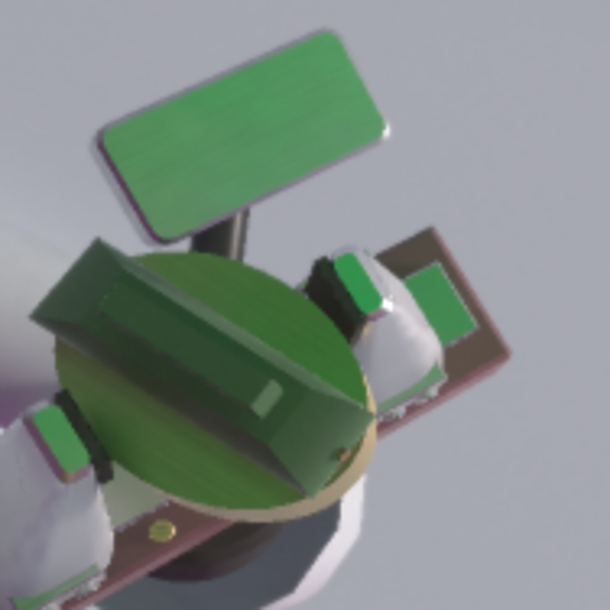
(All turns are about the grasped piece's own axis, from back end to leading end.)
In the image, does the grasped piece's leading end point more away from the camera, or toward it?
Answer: Toward
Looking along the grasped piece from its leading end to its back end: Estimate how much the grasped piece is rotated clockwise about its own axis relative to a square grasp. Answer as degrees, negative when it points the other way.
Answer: -23.0
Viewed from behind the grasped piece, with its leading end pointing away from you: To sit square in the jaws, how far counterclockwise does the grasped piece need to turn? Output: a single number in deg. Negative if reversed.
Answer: 23.0
